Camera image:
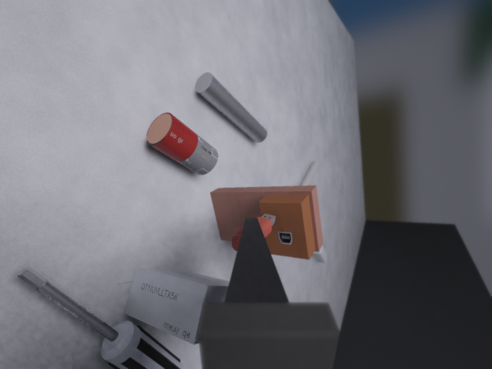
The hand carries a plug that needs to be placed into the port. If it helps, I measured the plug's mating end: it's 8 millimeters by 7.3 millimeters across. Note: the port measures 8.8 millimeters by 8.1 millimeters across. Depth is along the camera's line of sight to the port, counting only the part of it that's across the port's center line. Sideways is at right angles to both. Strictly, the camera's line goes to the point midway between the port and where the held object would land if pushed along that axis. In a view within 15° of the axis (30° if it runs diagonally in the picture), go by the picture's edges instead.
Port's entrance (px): [285, 238]
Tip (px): [270, 219]
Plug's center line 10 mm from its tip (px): [264, 224]
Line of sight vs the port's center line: 37 degrees
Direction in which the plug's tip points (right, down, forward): [0.47, -0.20, 0.86]
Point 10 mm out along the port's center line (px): [280, 244]
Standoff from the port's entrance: 4.4 mm
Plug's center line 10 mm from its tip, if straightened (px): [264, 225]
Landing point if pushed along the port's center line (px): [272, 216]
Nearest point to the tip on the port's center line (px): [283, 240]
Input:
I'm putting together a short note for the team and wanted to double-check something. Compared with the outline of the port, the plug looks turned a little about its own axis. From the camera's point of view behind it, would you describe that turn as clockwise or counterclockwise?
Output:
Clockwise
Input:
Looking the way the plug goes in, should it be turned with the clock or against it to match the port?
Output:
Against it
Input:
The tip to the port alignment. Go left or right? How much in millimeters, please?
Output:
17.1 mm right
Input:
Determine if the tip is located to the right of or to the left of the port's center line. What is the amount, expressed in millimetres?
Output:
17.1 mm left
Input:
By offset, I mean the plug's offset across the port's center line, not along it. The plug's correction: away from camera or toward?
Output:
Away from the camera.
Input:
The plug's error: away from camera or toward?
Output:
Toward the camera.
